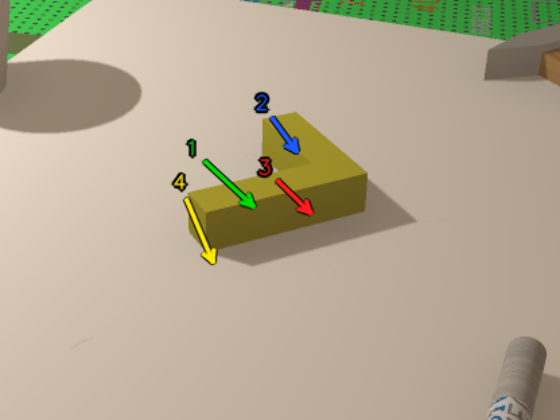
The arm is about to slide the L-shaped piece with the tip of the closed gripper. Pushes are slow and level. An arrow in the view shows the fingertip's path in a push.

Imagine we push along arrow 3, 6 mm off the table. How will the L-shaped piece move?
It slides along with almost no turn.
